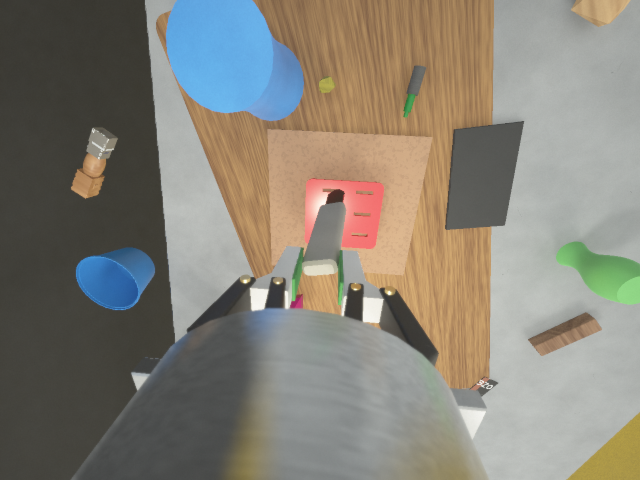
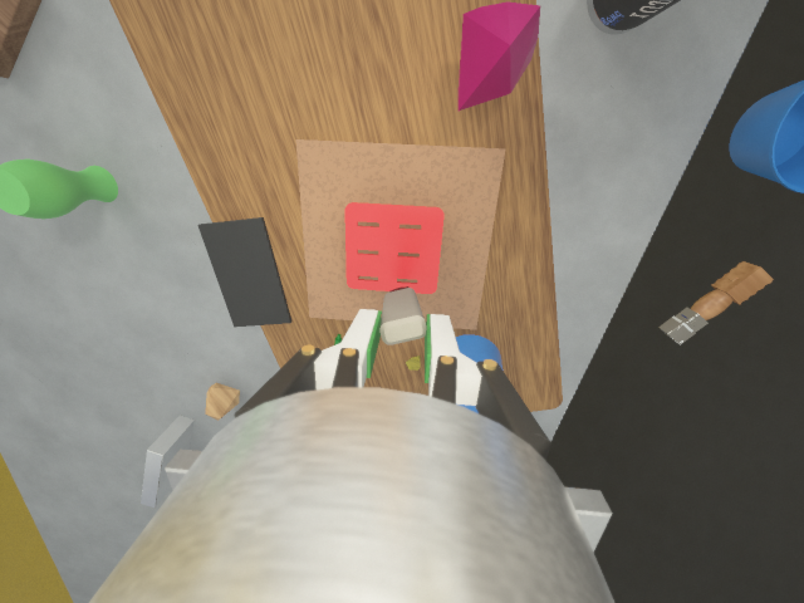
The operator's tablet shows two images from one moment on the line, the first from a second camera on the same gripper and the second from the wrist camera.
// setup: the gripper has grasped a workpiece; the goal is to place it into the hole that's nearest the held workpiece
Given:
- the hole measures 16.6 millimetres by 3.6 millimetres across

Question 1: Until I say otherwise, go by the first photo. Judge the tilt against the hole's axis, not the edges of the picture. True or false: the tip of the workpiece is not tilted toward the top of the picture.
False

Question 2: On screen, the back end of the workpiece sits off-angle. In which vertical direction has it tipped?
Down

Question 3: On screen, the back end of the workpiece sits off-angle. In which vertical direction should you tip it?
Up

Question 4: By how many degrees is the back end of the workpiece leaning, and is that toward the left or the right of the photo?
5°, toward the left.

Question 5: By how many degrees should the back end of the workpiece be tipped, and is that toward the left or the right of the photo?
5°, toward the right.

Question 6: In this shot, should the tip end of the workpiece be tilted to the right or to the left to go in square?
It should be tilted to the left.

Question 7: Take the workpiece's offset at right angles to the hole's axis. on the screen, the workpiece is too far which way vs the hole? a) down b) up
b

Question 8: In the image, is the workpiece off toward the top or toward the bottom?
Top

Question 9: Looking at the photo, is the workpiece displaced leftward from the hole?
No

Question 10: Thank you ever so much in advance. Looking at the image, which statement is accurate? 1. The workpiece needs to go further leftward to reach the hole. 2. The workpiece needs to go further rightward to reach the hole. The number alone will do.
1

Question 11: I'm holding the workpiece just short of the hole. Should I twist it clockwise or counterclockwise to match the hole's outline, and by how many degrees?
Clockwise, 16 degrees.

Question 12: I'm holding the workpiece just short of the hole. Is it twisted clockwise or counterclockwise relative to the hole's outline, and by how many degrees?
Counterclockwise, 16 degrees.

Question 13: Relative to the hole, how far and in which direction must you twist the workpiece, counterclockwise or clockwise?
Twist it 16° clockwise.

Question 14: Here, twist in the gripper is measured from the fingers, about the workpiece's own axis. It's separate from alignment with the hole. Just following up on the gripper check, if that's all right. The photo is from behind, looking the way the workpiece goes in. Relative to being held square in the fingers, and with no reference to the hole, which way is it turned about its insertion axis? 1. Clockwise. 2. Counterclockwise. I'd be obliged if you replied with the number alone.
2

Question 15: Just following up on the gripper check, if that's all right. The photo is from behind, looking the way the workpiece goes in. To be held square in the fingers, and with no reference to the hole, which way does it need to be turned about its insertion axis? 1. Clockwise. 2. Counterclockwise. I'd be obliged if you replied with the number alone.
1
